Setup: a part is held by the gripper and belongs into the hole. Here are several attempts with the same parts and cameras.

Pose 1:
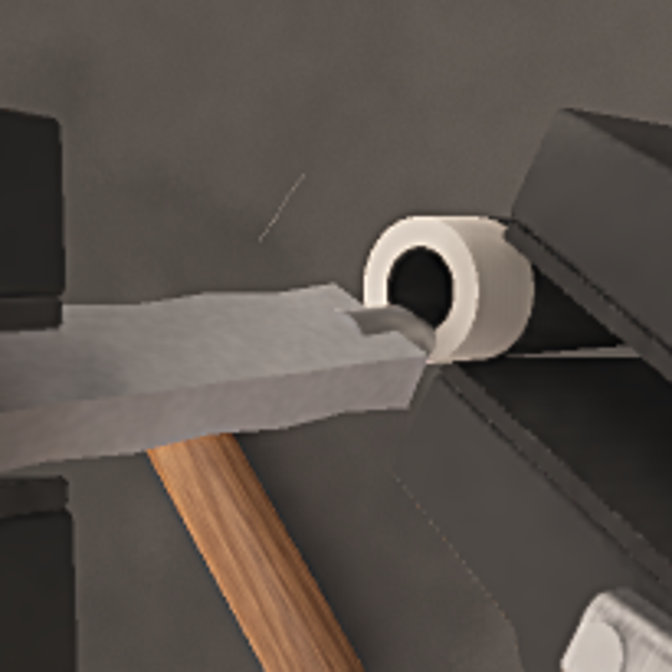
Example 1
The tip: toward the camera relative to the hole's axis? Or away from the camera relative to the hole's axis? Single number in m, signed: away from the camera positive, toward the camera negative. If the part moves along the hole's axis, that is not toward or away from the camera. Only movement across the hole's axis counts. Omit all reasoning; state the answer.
-0.0002
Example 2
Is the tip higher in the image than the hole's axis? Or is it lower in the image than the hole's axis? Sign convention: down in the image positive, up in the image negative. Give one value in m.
+0.0036
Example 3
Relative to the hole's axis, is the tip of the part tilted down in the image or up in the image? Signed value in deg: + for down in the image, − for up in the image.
-2
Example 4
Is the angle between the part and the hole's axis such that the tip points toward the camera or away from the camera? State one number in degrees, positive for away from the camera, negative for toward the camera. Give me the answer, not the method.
-1
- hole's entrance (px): (420, 290)
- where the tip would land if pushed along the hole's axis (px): (424, 338)

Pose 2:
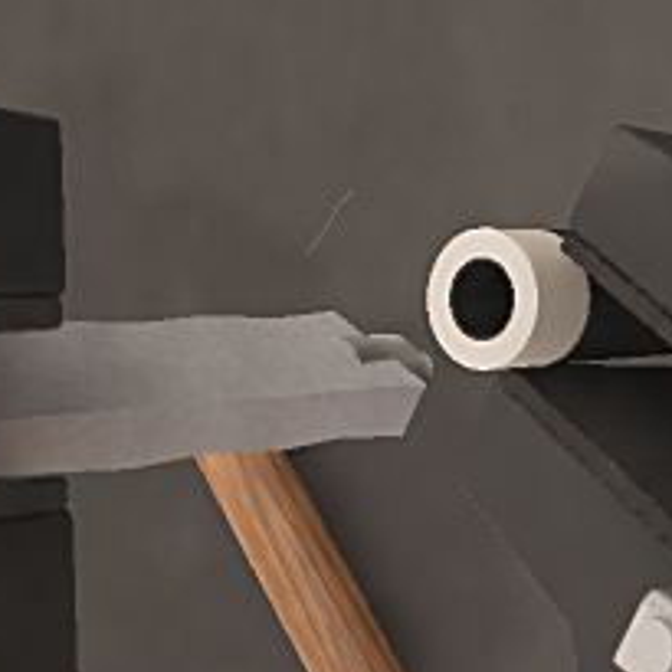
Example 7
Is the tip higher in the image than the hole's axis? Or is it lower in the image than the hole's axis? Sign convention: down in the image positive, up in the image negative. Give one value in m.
+0.0051
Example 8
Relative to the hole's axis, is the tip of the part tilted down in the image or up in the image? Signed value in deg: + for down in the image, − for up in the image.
0
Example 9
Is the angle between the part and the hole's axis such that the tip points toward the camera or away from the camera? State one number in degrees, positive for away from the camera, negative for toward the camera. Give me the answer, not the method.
+1
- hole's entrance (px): (481, 299)
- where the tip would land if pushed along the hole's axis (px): (481, 364)

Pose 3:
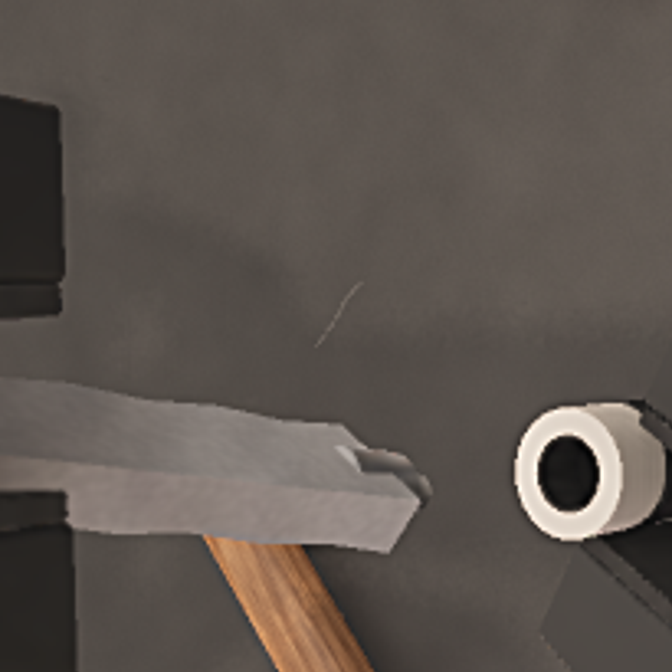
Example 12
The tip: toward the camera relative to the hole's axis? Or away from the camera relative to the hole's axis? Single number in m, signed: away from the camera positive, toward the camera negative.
-0.0016
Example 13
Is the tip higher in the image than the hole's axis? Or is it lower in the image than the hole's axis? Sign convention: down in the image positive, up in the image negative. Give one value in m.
-0.0004
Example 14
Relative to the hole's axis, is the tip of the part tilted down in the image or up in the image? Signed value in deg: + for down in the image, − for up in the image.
+12
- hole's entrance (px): (568, 473)
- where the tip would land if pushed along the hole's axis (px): (582, 466)

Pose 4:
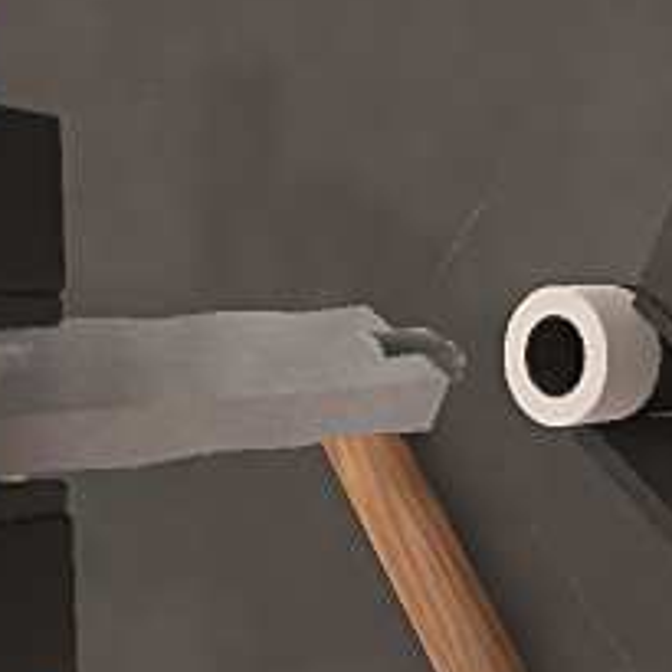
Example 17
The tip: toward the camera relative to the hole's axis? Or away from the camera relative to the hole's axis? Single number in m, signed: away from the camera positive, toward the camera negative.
0.0000
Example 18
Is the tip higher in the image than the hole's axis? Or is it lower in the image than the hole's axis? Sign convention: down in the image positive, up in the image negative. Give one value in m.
0.0000
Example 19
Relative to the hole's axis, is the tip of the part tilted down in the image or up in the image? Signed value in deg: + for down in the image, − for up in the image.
0
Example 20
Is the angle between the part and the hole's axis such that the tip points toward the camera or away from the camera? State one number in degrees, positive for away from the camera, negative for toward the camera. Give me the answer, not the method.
0
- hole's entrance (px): (554, 356)
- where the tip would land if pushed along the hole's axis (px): (555, 355)
